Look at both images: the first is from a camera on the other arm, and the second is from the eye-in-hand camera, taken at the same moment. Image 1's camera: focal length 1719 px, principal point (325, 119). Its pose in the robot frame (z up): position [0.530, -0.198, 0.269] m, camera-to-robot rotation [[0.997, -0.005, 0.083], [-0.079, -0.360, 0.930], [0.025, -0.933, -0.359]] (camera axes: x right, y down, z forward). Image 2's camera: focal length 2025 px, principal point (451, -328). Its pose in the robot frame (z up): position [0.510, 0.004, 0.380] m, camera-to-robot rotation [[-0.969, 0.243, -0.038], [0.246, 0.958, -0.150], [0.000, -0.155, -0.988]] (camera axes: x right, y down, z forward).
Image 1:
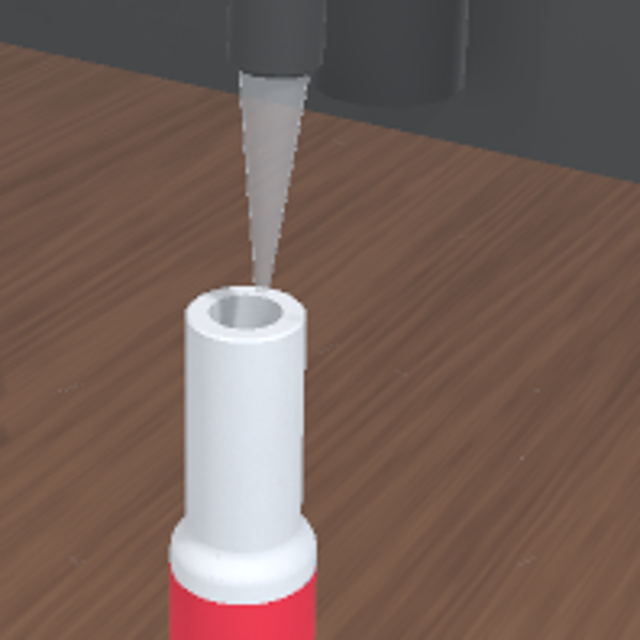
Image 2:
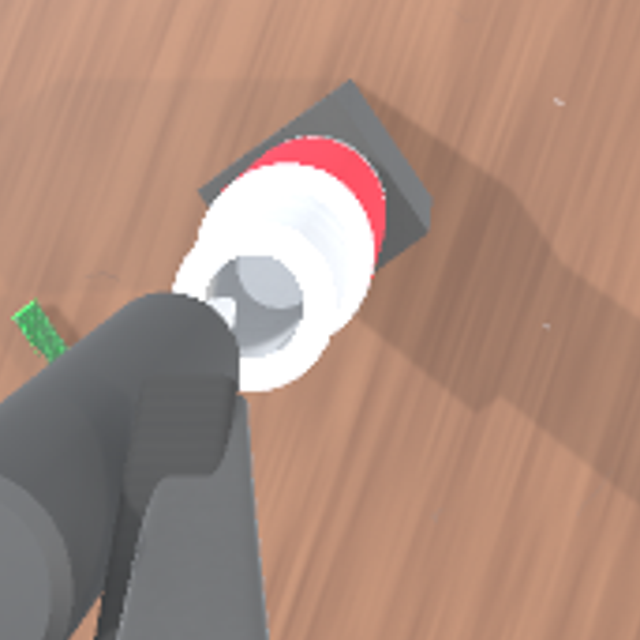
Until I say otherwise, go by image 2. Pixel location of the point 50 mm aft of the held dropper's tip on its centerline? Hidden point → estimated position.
(138, 399)
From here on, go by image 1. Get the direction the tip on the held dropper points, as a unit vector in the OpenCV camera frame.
[-0.06, 0.93, 0.36]
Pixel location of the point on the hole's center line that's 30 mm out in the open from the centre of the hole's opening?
(247, 125)
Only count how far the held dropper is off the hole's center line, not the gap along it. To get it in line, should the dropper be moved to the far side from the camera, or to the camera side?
To the far side from the camera, 1.0 mm.
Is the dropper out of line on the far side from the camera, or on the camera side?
On the camera side, 1.0 mm.
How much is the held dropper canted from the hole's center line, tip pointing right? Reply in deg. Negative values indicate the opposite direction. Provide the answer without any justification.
-2
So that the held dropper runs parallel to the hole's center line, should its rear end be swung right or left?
left
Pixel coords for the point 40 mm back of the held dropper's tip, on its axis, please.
(276, 35)
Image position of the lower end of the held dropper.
(261, 290)
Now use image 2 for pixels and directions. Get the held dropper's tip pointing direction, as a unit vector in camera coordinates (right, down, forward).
[0.04, 0.15, 0.99]
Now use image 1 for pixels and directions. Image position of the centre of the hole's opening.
(245, 311)
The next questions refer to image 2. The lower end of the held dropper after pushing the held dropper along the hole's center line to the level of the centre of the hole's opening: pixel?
(230, 301)
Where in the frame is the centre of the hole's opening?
(253, 305)
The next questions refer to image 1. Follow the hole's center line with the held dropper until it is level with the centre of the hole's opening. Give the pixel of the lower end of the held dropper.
(261, 314)
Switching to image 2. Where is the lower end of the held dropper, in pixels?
(226, 306)
